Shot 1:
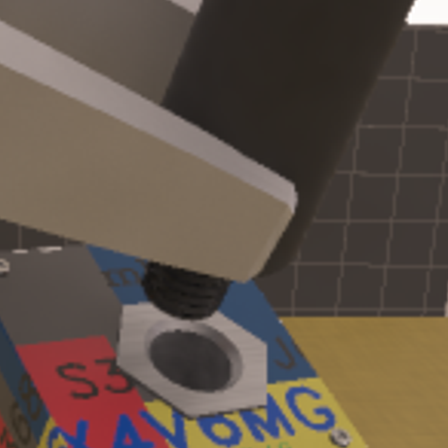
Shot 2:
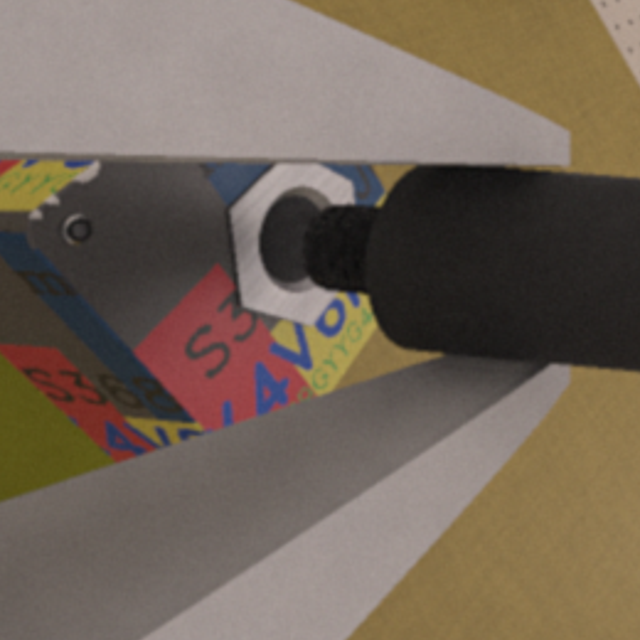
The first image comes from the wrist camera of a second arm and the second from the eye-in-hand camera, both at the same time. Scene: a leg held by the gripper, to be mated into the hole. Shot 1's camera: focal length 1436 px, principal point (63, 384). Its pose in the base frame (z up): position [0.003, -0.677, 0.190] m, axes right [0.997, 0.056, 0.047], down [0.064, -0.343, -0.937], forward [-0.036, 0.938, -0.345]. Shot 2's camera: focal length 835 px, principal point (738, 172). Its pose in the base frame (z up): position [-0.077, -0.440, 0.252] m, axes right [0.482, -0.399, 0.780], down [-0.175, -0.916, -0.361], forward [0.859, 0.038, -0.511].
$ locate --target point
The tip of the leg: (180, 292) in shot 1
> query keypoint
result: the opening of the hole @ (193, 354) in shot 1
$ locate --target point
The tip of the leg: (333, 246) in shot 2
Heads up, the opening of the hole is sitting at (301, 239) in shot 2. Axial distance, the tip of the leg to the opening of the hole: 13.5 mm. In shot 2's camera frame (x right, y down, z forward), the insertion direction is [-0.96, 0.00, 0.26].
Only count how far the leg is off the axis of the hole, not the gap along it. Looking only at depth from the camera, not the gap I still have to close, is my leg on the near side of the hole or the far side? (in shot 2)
It's on the near side.
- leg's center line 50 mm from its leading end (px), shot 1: (273, 79)
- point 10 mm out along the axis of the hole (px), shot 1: (210, 317)
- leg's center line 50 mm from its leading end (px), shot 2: (589, 269)
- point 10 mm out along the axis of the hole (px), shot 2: (345, 240)
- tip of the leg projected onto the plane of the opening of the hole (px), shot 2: (271, 244)
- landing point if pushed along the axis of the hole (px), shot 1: (158, 342)
